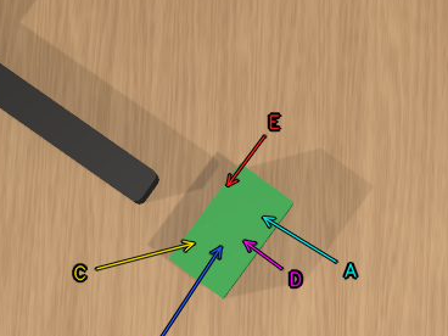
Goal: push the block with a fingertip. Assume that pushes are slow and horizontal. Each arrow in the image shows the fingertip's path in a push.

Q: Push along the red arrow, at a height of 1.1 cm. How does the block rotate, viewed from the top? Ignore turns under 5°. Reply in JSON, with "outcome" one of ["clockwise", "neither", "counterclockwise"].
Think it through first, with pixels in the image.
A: The push goes from [264, 136] to [227, 185].
In the image, it goes mostly down.
The center of mass is at [232, 231].
The push's line passes left of the center of mass.
Pushing down, left of the center of mass, turns it counterclockwise.
Answer: {"outcome": "counterclockwise"}
